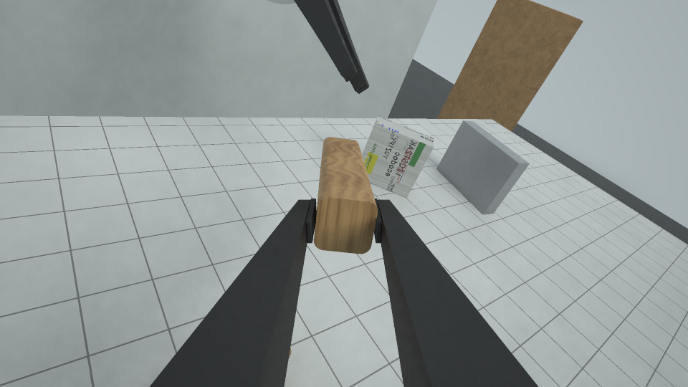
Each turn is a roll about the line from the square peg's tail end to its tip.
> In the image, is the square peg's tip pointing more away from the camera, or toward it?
Away
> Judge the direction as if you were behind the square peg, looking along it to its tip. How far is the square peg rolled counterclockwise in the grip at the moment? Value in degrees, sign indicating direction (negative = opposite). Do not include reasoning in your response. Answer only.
-7.9
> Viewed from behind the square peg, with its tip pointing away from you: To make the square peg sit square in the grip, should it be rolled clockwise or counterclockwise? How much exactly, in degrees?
Counterclockwise, 7.9°
